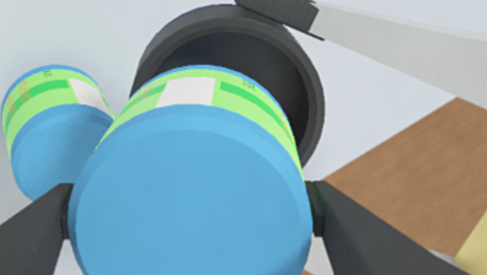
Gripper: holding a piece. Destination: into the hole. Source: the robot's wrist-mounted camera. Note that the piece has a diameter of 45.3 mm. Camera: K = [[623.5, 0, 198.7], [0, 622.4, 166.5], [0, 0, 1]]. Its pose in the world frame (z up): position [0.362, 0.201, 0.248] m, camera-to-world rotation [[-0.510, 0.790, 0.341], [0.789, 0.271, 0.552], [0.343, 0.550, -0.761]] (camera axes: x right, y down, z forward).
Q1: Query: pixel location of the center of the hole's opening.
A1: x=226, y=117
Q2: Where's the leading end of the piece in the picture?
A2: x=202, y=152
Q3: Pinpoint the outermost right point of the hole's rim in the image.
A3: x=310, y=108
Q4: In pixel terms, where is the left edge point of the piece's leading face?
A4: x=122, y=159
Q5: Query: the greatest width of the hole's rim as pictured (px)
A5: 167 px
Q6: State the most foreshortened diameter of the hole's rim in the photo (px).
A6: 157 px
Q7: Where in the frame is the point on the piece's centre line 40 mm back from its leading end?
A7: x=190, y=222
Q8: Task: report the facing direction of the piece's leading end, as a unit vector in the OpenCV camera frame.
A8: [0.06, -0.35, 0.93]
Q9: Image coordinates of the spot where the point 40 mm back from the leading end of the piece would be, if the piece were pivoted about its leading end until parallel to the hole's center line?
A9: x=206, y=232
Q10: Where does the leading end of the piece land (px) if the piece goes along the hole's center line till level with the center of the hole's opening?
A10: x=201, y=117
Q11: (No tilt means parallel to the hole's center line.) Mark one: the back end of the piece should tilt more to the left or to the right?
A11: right
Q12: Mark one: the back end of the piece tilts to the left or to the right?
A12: left
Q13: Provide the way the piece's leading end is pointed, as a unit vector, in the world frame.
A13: [0.01, 0.47, -0.88]
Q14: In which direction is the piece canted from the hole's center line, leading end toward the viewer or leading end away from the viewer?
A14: Away
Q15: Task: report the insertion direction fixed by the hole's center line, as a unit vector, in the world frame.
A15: [0.00, 0.38, -0.92]
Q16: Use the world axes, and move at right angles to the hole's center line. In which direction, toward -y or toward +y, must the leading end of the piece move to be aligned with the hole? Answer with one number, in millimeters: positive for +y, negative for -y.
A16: 5.8
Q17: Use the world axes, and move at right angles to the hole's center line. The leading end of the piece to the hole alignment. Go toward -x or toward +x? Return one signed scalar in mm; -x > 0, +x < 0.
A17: 4.0
